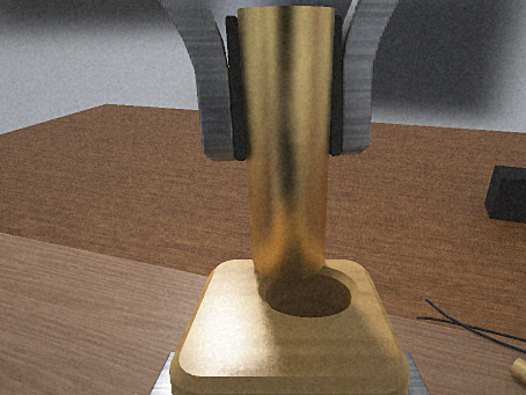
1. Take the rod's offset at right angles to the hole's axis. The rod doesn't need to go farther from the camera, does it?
No, it doesn't.
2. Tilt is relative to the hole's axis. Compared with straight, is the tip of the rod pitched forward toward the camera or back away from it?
The tip is pitched back away from the camera.
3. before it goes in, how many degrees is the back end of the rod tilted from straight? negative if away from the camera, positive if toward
+8°
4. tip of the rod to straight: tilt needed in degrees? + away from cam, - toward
-8°
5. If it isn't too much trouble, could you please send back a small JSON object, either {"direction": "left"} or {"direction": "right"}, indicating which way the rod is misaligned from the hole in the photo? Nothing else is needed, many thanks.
{"direction": "left"}
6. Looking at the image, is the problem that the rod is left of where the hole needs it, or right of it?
It's left of it.
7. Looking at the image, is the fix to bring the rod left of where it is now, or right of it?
The fix is to bring it right.
